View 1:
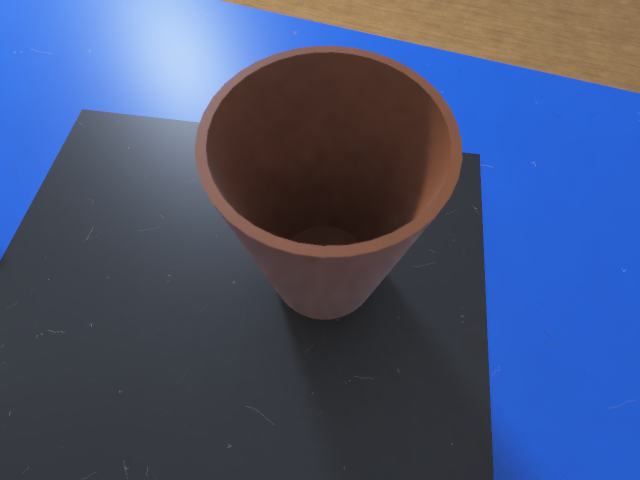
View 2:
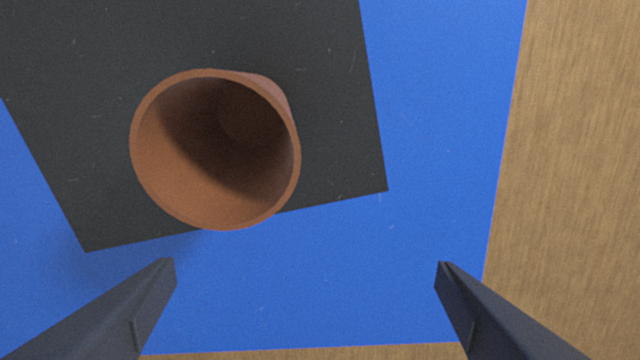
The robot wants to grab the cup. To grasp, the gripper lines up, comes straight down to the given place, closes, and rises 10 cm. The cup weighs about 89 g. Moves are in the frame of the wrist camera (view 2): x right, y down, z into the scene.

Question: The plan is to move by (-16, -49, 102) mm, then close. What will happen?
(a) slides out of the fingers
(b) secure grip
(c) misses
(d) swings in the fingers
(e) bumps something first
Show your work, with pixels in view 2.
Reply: Open fingertips: (220, 136) and (348, 139)
Their height above the table: 92 mm
Way in: clear.
The fingers overlap it by 23 mm from their tips.
Width at the pads: 5 mm
Once gripped, the pads press on it about 5° from head-on.
Weight: about 89 g
Center of mass: (238, 128), 39 mm horizontally from the middle of where it's gripped
The pads can hold that.
Answer: b

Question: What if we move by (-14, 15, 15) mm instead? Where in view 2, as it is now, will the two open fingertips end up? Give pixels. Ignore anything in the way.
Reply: (152, 304) and (378, 307)

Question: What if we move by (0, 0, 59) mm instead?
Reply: (229, 236) and (392, 239)

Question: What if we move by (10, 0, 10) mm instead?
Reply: (223, 262) and (458, 265)
